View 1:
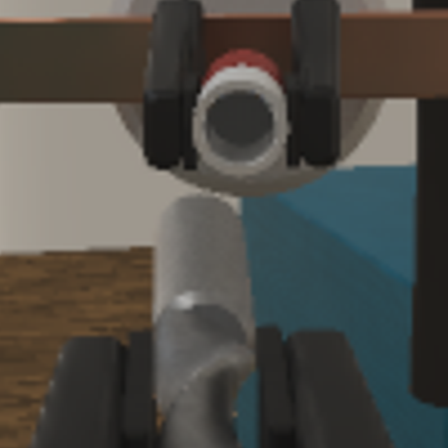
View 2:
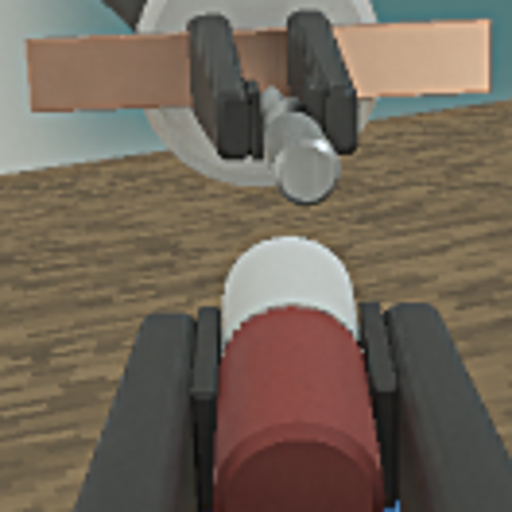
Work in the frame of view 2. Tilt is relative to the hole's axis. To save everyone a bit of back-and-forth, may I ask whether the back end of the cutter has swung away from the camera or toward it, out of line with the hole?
Away
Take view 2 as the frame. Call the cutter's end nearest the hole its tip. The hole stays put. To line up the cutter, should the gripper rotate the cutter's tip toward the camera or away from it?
Rotate the tip 7° away from the camera.
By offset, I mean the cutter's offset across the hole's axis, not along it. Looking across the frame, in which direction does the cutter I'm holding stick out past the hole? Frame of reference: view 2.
To the right.
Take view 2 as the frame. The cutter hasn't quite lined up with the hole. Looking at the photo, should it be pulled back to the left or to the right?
It should be pulled back to the left.
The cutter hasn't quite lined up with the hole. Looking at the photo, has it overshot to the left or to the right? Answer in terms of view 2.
It has overshot to the right.
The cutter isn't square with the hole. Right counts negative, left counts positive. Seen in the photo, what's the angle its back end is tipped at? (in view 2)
3°
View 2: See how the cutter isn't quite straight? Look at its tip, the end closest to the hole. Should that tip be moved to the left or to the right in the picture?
Left
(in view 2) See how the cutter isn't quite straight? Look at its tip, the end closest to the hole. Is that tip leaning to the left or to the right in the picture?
Right
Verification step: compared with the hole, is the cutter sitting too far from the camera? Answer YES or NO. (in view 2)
YES
